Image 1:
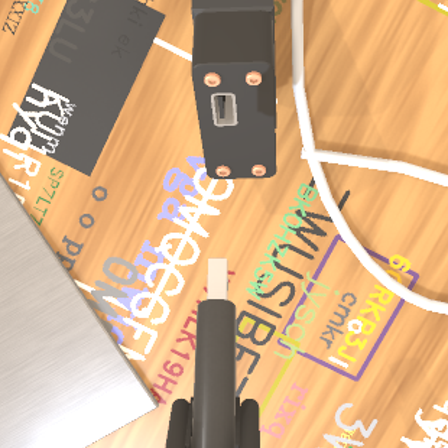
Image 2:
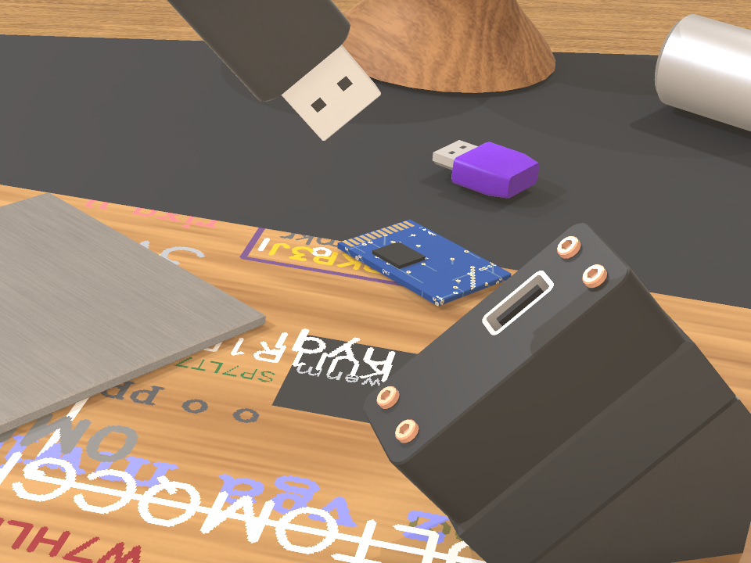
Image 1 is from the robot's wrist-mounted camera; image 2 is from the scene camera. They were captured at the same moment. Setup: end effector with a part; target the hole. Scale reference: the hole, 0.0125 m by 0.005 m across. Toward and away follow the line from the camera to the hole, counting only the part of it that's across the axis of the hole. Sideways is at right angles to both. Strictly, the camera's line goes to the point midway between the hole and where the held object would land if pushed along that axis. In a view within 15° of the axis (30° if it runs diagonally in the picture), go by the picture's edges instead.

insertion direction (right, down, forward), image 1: [0.00, -0.81, 0.59]
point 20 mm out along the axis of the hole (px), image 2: [455, 232]
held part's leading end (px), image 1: [218, 269]
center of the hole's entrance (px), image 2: [517, 302]
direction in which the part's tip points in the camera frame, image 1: [0.00, -0.81, 0.59]
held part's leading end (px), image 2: [349, 113]
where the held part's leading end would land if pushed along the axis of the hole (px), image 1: [222, 110]
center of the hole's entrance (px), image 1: [224, 110]
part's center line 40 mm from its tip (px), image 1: [214, 437]
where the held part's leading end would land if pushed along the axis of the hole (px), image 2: [515, 302]
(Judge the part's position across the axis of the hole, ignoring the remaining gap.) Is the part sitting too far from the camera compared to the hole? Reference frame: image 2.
Yes
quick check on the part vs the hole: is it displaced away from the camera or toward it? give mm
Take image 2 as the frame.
away from the camera, 0.6 mm
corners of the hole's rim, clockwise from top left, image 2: [485, 318], [539, 273], [550, 287], [495, 332]
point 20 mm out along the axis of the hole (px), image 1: [223, 167]
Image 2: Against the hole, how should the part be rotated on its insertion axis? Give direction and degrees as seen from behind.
Anticlockwise 2.6°
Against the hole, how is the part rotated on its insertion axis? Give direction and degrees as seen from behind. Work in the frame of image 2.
Clockwise 2.6°
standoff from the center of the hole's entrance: 50.2 mm
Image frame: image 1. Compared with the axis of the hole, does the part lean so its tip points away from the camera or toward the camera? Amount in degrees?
0.0°
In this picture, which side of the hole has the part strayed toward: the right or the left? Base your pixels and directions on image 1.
It has strayed toward the left.
